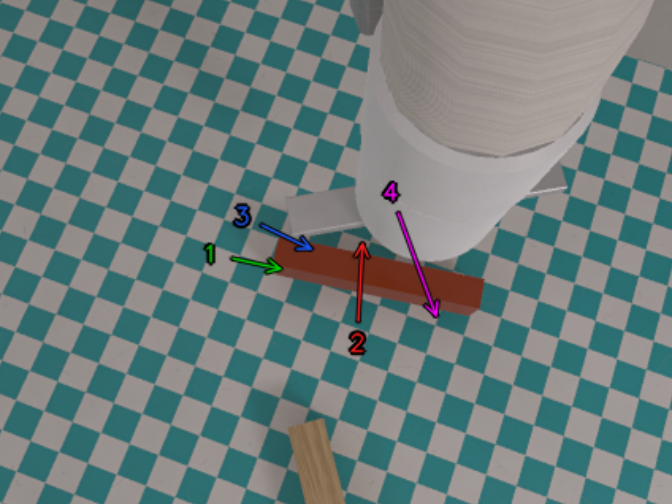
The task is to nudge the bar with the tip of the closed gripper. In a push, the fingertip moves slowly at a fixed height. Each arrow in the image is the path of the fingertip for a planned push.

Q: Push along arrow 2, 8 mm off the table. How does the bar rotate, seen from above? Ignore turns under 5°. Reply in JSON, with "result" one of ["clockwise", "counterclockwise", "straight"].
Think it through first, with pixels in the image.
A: The push goes from (358, 321) to (362, 244).
In the image, it goes mostly up.
The center of mass is at (376, 276).
The push's line passes left of the center of mass.
Pushing up, left of the center of mass, turns it clockwise.
Answer: {"result": "clockwise"}
